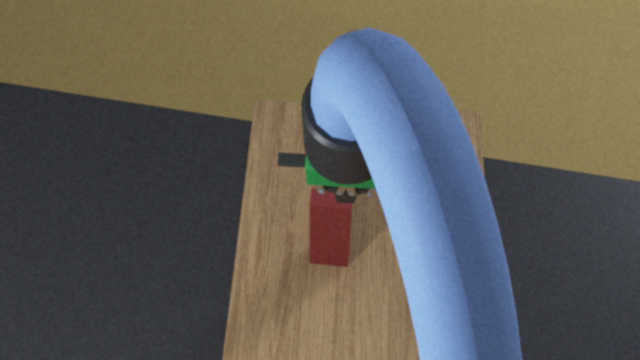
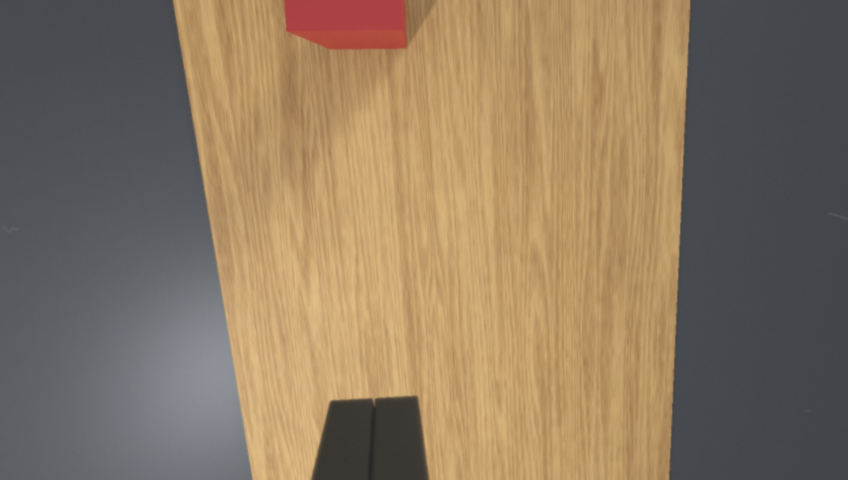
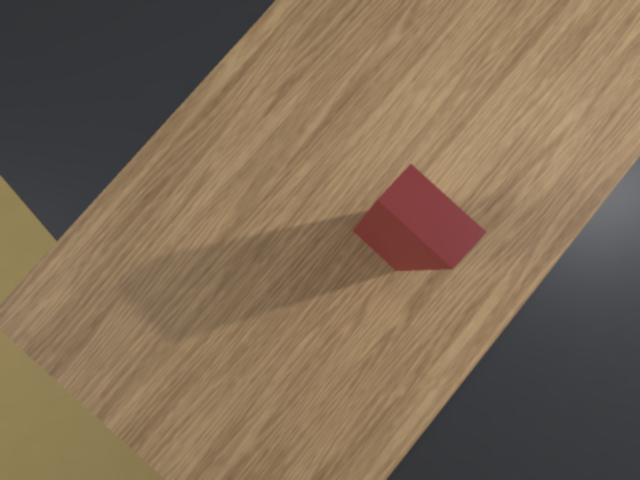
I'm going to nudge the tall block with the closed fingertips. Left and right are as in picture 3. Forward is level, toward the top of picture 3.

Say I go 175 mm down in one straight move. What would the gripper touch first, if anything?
Nothing
